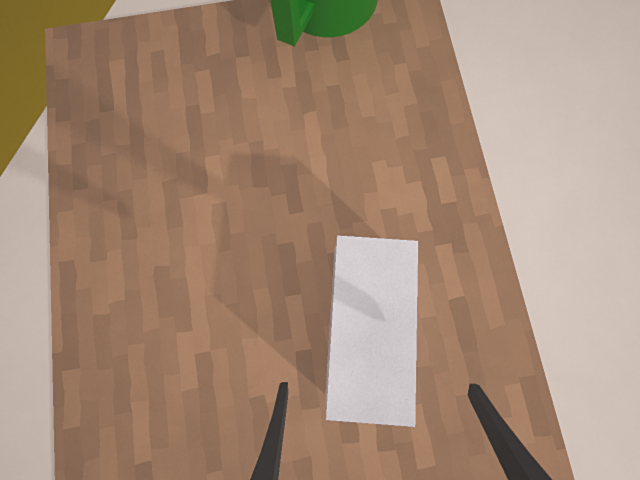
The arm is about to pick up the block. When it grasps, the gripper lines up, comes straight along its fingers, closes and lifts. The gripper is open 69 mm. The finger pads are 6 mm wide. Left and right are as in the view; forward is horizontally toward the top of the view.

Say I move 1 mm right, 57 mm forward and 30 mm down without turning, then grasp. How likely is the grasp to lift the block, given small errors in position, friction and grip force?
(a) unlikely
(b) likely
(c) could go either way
b

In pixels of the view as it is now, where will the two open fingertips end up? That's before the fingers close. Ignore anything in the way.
[297, 252] and [435, 252]

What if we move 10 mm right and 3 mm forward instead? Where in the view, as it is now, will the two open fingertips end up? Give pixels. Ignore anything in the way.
[315, 380] and [495, 381]
